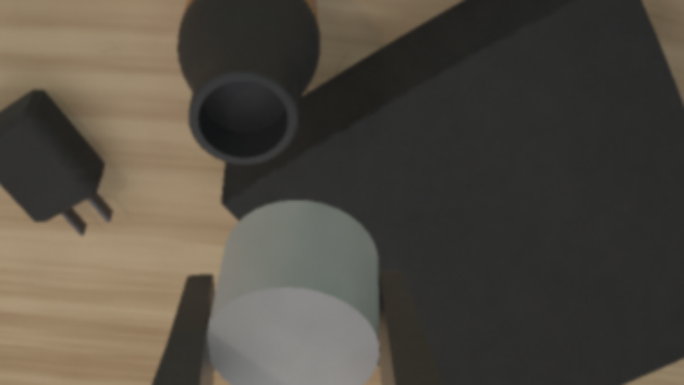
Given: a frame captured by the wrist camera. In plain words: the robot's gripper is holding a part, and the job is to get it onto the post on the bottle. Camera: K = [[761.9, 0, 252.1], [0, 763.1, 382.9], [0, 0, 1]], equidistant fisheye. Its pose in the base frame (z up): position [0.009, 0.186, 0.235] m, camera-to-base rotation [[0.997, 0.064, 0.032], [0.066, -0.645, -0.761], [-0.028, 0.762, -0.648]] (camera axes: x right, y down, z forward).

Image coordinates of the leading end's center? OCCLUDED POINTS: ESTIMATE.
(300, 261)
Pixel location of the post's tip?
(242, 120)
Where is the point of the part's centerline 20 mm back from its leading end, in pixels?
(292, 344)
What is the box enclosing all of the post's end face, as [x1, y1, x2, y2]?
[190, 74, 295, 163]
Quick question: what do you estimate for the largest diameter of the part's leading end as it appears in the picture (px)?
154 px
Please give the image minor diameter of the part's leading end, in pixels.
116 px
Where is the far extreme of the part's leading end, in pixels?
(297, 316)
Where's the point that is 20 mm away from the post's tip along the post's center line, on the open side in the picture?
(239, 170)
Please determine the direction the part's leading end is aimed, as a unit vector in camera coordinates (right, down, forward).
[0.11, -0.76, 0.64]
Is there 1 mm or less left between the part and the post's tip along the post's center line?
no
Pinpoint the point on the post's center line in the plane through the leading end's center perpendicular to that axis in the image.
(233, 247)
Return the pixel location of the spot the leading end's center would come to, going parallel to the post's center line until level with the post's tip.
(296, 133)
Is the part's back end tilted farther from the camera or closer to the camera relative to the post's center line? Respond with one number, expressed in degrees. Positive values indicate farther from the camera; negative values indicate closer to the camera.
1
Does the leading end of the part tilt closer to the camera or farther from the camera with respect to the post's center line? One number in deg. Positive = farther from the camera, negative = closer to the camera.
-1
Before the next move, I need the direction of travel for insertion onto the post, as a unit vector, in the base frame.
[0.00, 0.00, -1.00]
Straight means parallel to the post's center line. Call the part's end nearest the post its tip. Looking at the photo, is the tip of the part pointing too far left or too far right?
It's pointing too far right.
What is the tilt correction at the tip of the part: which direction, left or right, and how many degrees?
Left, 4°
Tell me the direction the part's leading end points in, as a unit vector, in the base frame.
[0.08, 0.02, -1.00]
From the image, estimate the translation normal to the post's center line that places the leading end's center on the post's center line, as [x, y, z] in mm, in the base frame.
[-12.0, 2.2, 0.0]
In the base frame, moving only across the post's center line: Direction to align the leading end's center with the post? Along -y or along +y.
+y
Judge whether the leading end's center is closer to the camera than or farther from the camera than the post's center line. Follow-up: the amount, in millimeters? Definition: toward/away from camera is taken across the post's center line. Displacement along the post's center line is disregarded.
farther, 3.0 mm
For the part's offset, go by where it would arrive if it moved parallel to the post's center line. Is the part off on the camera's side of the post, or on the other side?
the other side
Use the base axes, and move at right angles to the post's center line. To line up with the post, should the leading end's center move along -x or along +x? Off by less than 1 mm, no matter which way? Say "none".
-x
